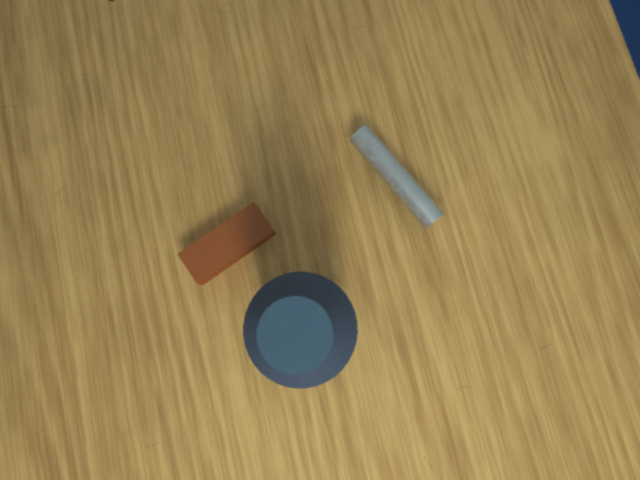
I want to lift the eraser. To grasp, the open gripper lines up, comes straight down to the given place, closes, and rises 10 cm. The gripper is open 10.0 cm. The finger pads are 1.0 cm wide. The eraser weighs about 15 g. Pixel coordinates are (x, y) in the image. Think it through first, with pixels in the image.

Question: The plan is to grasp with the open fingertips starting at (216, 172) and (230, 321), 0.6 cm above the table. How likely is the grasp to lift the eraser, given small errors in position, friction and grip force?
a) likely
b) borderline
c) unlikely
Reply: Way in: clear.
The fingers overlap it by 0.7 cm from their tips.
Width at the pads: 3.1 cm
Once gripped, the pads press on it about 10° from head-on.
Weight: about 15 g
Center of mass: (228, 243), 0.4 cm horizontally from the middle of where it's gripped
The pads can hold that.
Answer: a
